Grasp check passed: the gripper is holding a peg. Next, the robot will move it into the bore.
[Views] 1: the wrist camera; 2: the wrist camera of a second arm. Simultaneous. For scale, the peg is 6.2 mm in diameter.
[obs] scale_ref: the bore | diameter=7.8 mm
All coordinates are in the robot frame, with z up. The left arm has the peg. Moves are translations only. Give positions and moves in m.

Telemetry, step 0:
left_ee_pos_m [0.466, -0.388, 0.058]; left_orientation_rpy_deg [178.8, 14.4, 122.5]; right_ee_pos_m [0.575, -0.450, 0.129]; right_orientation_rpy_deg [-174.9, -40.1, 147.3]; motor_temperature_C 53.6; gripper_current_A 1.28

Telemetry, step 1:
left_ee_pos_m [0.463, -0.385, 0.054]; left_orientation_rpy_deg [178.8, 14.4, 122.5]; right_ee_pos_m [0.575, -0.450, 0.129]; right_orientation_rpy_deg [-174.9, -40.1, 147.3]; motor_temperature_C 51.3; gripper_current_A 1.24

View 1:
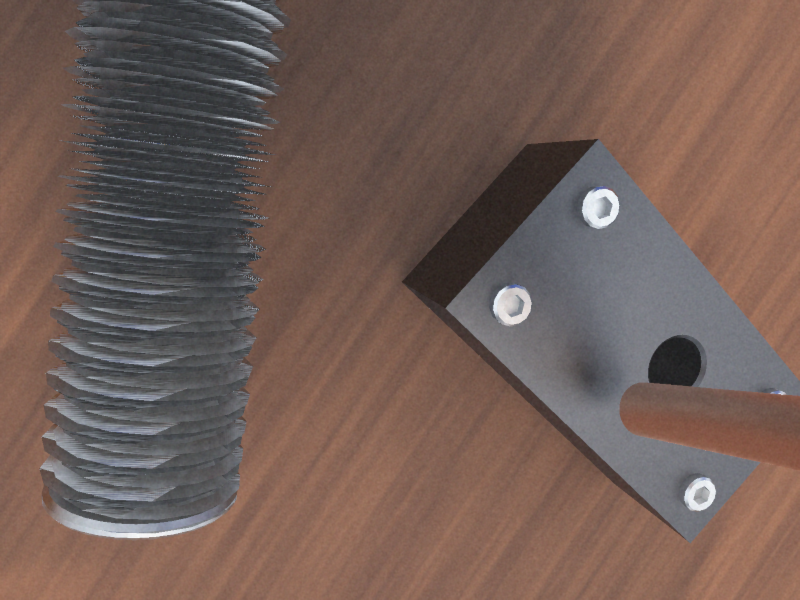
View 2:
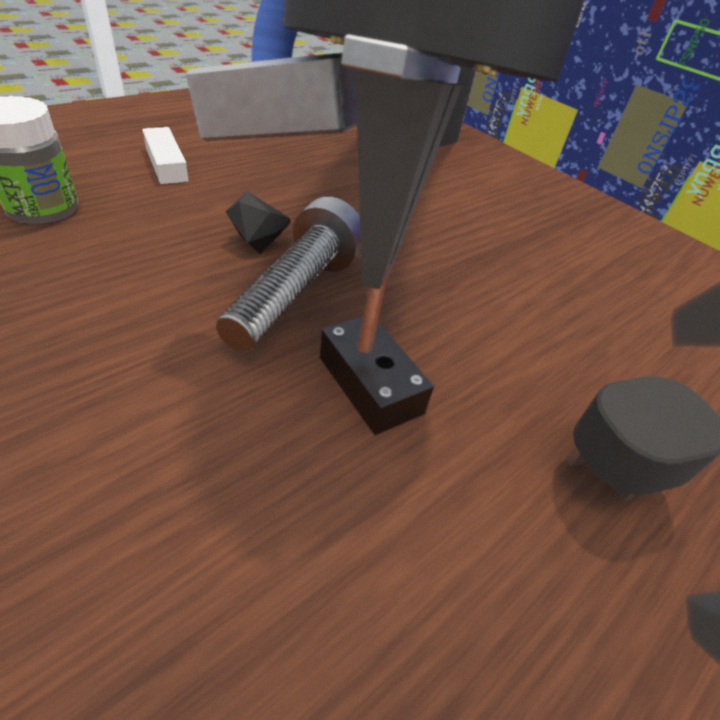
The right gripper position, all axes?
[0.575, -0.450, 0.129]

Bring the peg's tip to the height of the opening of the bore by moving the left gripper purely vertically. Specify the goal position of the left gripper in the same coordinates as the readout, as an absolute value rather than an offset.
[0.463, -0.385, 0.048]
